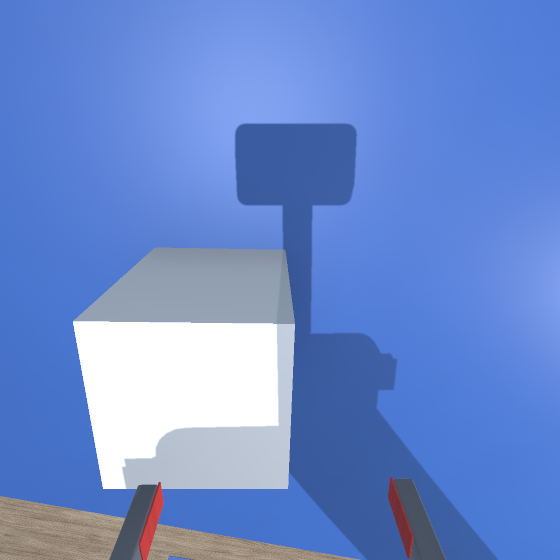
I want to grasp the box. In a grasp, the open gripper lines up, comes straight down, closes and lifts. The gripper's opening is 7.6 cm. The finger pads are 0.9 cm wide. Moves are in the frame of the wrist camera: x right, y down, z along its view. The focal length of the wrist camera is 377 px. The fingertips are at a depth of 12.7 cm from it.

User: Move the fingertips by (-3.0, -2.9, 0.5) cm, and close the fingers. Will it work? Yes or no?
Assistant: Yes
